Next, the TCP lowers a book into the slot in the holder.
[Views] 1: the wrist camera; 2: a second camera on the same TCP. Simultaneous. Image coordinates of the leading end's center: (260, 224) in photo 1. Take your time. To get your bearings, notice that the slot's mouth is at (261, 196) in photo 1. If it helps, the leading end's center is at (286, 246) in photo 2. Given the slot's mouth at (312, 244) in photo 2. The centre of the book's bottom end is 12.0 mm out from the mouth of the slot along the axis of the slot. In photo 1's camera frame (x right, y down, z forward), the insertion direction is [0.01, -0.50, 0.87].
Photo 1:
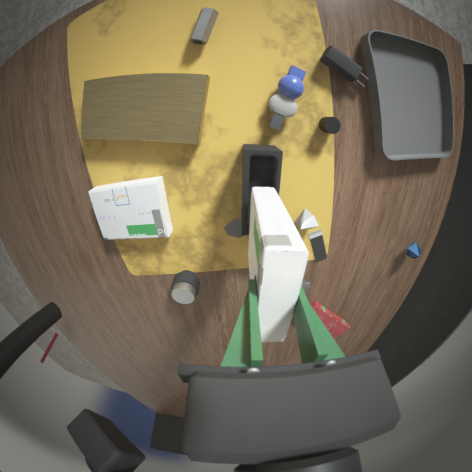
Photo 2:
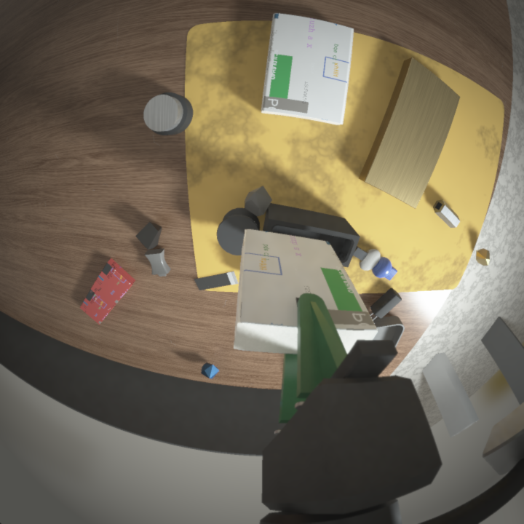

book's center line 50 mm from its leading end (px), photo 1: (266, 251)
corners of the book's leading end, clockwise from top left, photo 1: (251, 186), (274, 187), (268, 256), (248, 256)
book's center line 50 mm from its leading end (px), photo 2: (294, 277)
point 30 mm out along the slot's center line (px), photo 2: (318, 260)
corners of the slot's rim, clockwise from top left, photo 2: (273, 225), (353, 240), (345, 262), (268, 249)
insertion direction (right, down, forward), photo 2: [0.01, -0.50, 0.87]
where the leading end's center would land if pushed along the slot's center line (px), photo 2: (285, 240)
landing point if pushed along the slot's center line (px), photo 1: (259, 219)
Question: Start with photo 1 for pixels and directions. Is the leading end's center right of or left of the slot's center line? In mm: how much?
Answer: left, 6.8 mm
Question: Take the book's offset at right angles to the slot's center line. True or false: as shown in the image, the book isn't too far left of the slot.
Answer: False
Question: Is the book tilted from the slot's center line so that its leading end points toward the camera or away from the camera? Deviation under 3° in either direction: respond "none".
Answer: none
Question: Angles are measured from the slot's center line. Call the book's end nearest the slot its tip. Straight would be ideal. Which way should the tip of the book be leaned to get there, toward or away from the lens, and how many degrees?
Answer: Toward the lens, 2°
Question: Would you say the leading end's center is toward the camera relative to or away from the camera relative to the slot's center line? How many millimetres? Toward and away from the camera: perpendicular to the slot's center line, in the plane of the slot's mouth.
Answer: away, 26.0 mm
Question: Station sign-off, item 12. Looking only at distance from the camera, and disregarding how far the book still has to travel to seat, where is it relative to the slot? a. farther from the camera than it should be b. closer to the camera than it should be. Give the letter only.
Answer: a
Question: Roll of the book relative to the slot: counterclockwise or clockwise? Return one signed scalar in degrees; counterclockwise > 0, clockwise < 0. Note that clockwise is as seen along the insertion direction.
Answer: 0
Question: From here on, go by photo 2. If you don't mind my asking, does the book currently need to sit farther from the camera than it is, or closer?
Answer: farther
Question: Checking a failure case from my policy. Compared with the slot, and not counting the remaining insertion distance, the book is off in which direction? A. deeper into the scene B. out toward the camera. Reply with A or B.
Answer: B
